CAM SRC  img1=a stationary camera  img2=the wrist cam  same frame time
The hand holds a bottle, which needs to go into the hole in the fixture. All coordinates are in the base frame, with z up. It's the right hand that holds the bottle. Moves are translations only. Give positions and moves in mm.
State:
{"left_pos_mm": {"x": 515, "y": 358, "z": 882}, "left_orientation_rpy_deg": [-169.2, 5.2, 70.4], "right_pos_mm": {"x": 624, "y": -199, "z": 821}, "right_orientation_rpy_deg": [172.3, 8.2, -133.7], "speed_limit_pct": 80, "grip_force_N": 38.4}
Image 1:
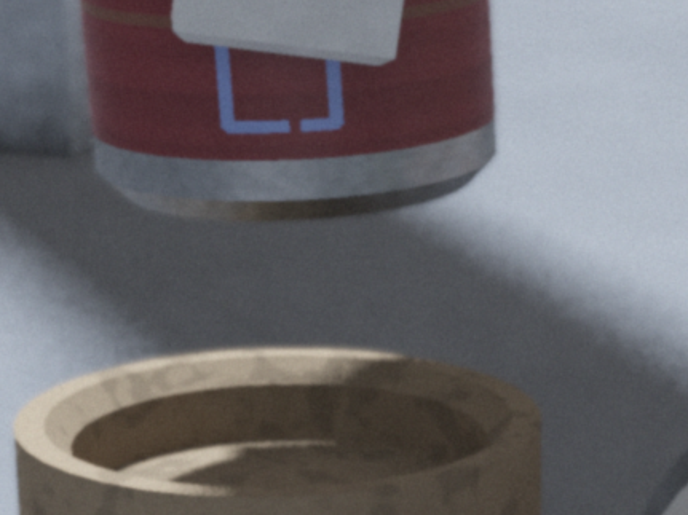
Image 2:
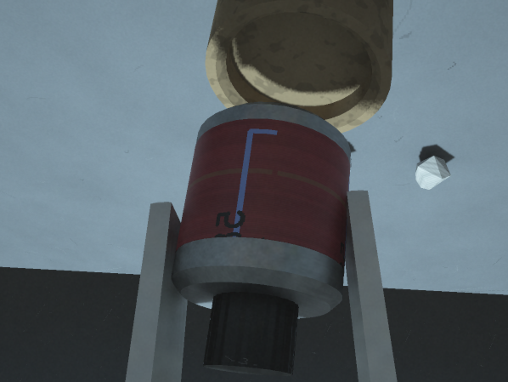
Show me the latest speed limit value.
80%
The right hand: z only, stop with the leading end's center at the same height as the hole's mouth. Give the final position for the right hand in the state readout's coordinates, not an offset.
{"x": 624, "y": -199, "z": 803}
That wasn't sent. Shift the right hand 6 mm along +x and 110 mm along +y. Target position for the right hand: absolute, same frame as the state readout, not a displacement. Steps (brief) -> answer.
Now at {"x": 624, "y": -199, "z": 821}
Move by {"x": 6, "y": 110, "z": 0}
x: 624 + 6 = 630
y: -199 + 110 = -89
z: 821 + 0 = 821
Final answer: {"x": 630, "y": -89, "z": 821}
